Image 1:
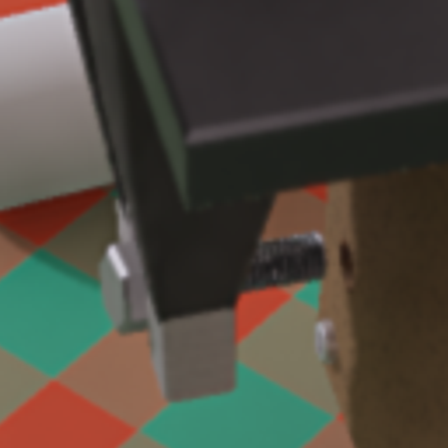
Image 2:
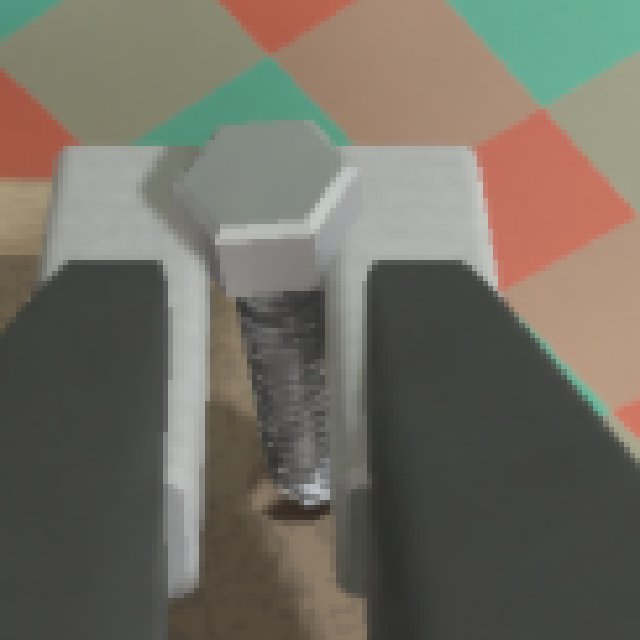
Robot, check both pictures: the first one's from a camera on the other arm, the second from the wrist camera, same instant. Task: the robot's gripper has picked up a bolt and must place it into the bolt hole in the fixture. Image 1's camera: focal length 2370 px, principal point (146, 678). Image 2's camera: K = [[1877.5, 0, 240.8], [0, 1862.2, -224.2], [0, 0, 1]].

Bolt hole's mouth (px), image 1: (346, 266)
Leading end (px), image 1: (319, 256)
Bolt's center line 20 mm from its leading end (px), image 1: (129, 288)
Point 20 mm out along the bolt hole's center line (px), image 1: (151, 295)
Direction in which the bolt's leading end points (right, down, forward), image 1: [0.94, -0.20, 0.27]
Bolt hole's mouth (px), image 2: (295, 483)
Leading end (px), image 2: (312, 465)
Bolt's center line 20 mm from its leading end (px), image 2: (267, 198)
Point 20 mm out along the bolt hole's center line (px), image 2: (298, 199)
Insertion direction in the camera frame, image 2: [0.01, 0.89, 0.46]
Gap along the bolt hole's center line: 2.7 mm
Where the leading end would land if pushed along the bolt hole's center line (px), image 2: (312, 500)
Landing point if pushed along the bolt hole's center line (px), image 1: (345, 252)
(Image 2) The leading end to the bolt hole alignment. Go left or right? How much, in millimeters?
Left, 0.9 mm
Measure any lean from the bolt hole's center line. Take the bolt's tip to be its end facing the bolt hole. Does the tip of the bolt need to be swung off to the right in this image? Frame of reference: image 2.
No.
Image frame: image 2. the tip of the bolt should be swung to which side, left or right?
left
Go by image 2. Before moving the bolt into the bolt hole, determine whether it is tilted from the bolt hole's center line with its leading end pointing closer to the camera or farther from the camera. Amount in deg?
Farther, 5.2°
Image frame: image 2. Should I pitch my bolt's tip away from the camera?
No.
